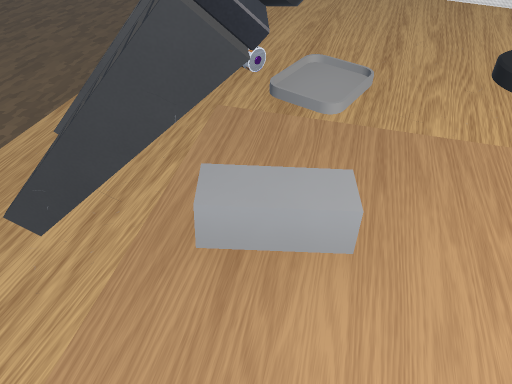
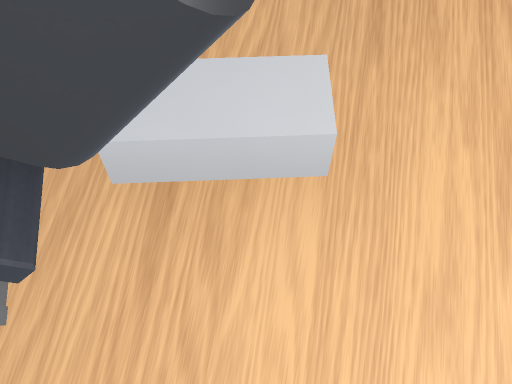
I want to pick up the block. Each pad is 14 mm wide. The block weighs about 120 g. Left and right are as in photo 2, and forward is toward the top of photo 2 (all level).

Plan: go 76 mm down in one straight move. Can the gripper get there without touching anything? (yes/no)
yes
